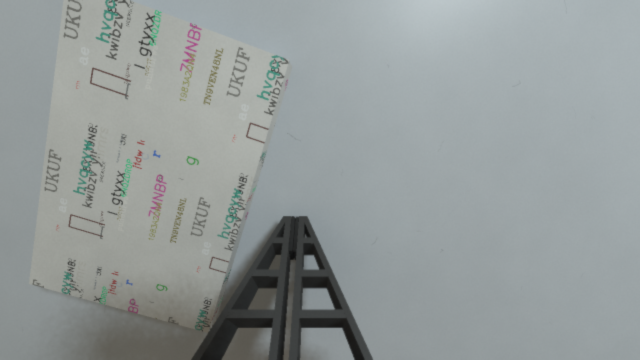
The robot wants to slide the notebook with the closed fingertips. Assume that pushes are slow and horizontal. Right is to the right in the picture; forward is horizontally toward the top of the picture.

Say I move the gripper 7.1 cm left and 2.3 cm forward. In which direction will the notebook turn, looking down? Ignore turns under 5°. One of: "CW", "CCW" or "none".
none
